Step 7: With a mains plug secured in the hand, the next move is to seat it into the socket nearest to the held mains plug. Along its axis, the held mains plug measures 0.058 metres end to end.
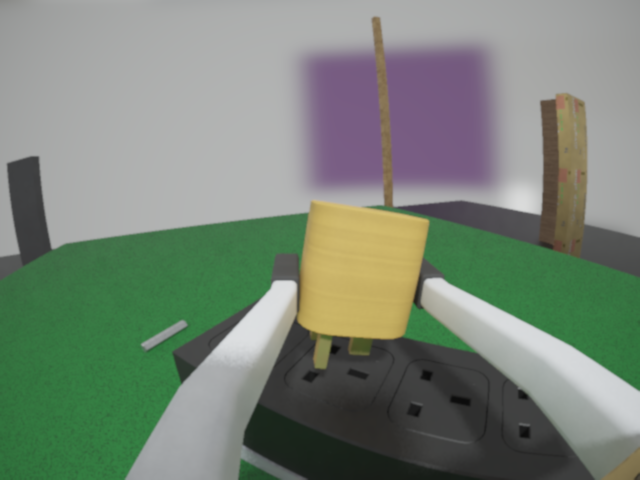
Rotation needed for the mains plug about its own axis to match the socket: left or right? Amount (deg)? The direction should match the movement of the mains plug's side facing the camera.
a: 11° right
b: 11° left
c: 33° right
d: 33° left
d

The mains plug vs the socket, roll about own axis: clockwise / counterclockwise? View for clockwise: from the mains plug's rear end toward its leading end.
counterclockwise

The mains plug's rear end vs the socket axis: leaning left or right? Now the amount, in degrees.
7° right

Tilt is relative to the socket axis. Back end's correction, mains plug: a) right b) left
b

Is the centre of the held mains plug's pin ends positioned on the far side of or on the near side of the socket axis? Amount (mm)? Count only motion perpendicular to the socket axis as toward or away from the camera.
4.4 mm to the near side

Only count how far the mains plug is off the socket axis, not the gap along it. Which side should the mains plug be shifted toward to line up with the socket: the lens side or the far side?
the far side

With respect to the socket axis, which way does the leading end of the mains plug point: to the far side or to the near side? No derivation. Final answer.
near side

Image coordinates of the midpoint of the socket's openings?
(342, 368)

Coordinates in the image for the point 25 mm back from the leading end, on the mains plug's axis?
(351, 294)

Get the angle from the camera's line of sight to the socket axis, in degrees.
49

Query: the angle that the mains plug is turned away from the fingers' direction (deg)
96

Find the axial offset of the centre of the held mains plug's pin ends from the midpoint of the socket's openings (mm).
12.6

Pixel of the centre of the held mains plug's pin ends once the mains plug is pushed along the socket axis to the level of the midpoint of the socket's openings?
(338, 374)

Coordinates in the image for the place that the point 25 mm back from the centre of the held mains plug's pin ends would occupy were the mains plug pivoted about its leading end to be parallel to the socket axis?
(343, 298)

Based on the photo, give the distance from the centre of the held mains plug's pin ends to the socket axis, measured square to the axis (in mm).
4.6
